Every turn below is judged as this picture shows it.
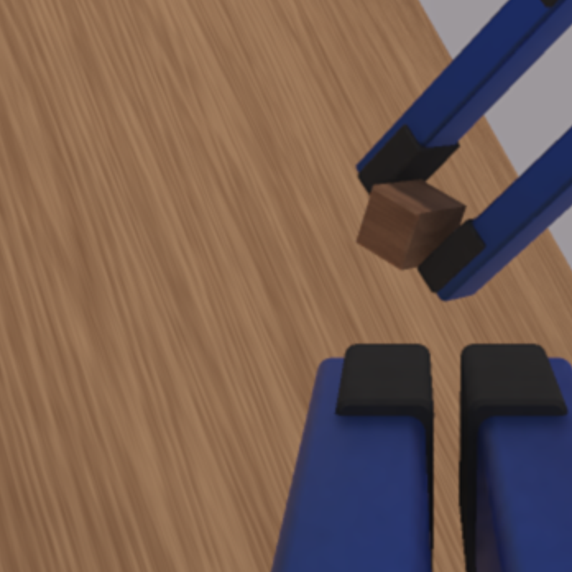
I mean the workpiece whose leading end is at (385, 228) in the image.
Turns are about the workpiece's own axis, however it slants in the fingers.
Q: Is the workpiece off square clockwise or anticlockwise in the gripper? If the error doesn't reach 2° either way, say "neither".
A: anticlockwise
